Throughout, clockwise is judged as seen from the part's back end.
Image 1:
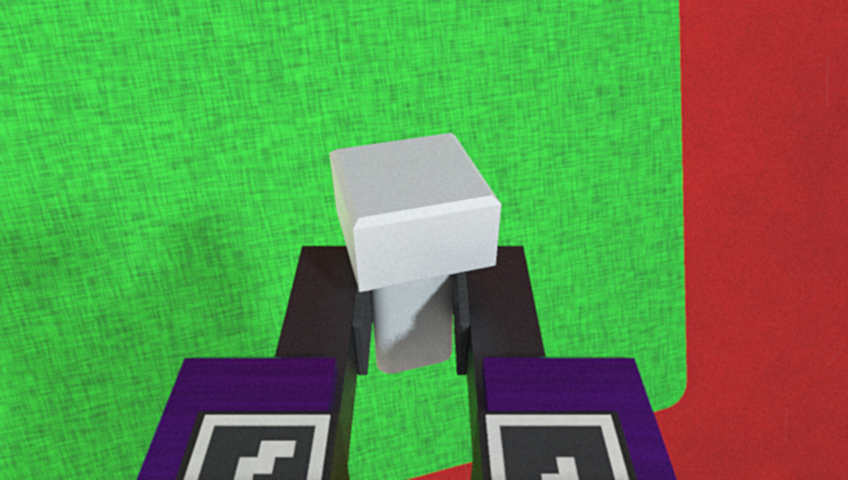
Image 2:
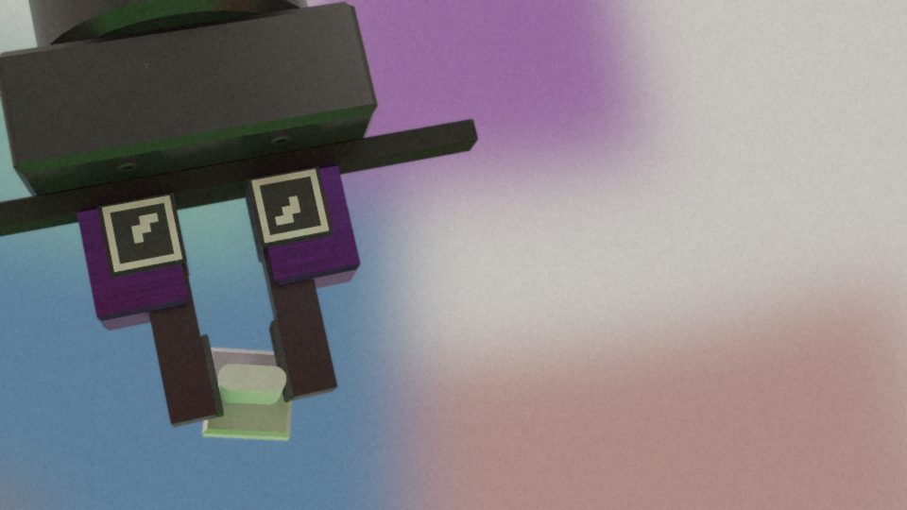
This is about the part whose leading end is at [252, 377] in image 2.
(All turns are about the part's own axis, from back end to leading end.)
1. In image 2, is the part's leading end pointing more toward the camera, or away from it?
Toward
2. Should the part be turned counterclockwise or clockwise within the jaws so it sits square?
Clockwise
